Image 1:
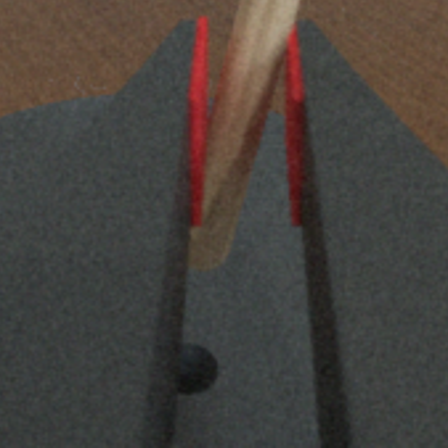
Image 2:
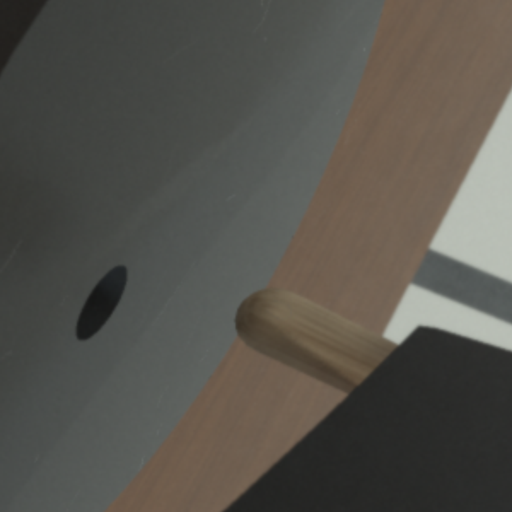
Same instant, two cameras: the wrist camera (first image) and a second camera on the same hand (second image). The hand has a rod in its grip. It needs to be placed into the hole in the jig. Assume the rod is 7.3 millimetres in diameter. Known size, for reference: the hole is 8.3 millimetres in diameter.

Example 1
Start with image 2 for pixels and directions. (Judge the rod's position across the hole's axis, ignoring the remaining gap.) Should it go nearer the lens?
Yes
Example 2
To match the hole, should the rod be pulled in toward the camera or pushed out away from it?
Pulled in
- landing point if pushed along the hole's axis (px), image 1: [190, 327]
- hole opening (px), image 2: [102, 302]
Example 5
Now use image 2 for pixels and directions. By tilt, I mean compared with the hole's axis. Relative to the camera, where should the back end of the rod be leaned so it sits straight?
Toward the camera
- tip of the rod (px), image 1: [197, 263]
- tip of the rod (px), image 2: [240, 305]
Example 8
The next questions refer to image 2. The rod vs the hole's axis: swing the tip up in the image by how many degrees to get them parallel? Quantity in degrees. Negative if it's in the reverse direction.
-5
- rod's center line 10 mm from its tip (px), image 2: [329, 348]
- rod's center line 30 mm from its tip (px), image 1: [252, 66]
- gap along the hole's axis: 10.3 mm
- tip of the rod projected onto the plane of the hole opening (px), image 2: [142, 267]
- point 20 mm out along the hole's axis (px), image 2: [303, 377]
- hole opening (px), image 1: [187, 367]
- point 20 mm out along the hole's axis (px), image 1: [201, 235]
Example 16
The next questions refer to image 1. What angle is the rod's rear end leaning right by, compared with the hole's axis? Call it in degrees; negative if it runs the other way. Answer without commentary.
+8
